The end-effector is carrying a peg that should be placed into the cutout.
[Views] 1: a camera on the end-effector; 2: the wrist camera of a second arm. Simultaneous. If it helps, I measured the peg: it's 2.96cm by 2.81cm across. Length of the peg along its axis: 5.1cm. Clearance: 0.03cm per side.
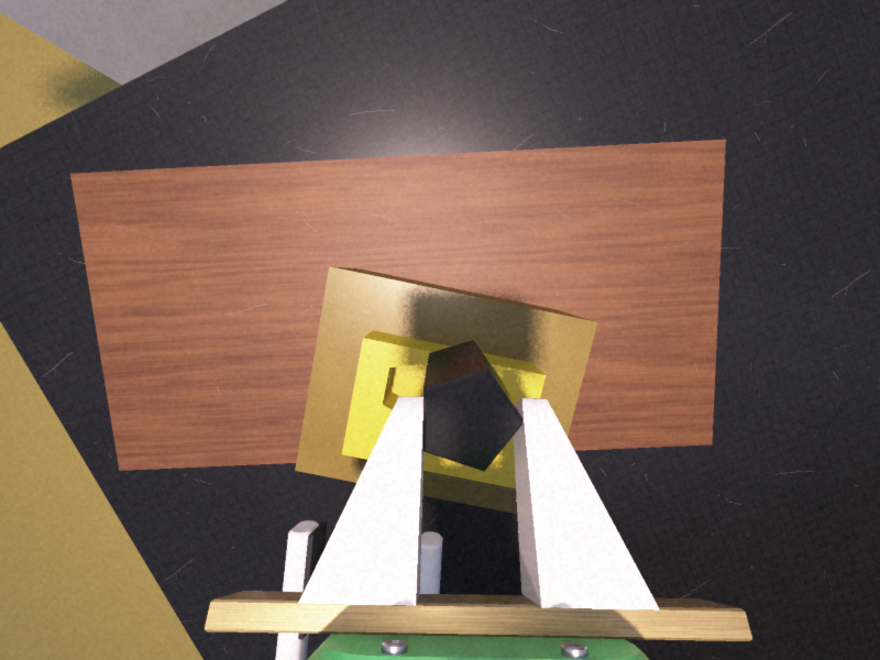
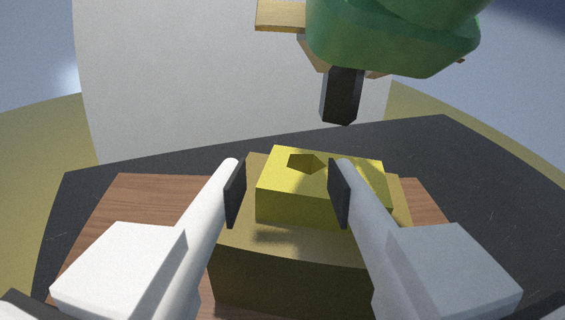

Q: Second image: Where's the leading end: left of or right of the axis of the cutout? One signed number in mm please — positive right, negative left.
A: +17.7

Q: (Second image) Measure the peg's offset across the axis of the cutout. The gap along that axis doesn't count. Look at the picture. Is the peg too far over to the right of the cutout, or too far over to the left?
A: right

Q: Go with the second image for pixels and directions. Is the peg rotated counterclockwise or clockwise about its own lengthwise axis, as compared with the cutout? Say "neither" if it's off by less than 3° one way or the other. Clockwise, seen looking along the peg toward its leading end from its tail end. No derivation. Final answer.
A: Counterclockwise

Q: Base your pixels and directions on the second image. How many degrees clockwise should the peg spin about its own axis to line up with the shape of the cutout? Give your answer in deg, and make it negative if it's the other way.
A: +11

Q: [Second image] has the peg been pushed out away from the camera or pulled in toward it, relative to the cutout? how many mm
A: pushed out away from the camera, 20.0 mm
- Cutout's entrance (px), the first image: (412, 391)
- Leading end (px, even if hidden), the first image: (460, 375)
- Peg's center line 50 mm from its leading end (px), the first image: (468, 420)
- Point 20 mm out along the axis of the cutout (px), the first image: (408, 404)
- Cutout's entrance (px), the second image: (305, 162)
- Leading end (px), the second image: (336, 118)
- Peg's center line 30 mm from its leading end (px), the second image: (342, 79)
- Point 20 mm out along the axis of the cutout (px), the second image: (308, 138)
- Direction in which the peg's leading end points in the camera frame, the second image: [-0.07, 0.85, 0.52]
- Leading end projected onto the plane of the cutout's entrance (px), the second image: (330, 153)
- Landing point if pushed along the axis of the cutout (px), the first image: (457, 359)
